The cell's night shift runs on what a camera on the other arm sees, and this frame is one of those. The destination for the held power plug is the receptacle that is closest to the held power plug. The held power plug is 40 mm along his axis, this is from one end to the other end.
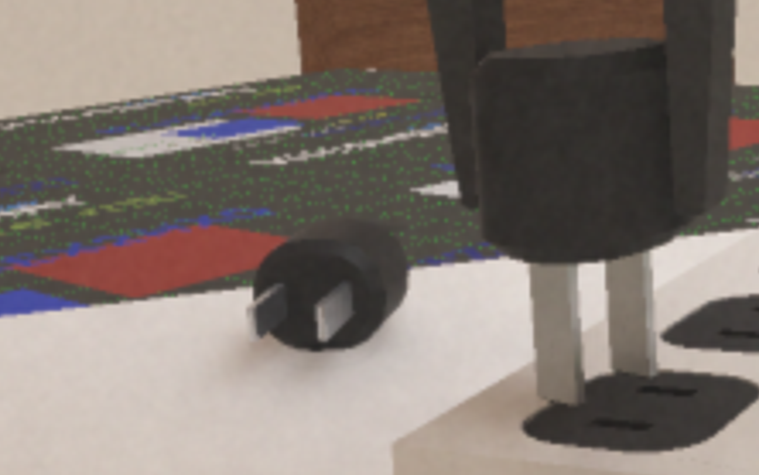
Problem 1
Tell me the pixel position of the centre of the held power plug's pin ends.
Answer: (598, 388)
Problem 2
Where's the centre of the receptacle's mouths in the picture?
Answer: (644, 407)
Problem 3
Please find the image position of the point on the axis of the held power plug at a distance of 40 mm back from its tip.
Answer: (577, 51)
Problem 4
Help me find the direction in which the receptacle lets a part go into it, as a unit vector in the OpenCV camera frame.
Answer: [0.06, 0.98, 0.19]
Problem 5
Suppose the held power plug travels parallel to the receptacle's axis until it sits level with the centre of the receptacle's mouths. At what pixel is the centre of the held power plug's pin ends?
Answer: (599, 403)
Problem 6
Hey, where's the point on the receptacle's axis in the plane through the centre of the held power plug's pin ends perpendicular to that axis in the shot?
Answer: (643, 392)
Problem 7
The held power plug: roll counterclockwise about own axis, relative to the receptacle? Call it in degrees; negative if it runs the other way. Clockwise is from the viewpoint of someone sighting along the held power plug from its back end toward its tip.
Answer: -16.3
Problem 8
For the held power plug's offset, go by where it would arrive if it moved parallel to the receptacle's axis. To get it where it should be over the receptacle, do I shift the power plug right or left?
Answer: right
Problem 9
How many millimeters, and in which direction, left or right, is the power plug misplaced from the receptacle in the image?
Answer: 5.2 mm, left
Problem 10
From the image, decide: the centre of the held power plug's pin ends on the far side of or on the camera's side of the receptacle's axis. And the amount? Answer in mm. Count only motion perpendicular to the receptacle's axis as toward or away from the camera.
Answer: Far side, 2.4 mm
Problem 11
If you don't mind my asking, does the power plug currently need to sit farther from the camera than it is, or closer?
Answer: closer
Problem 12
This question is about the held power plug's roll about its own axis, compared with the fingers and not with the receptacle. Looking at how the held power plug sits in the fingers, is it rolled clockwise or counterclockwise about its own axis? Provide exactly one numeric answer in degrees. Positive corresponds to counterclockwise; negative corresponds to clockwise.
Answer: -20.1
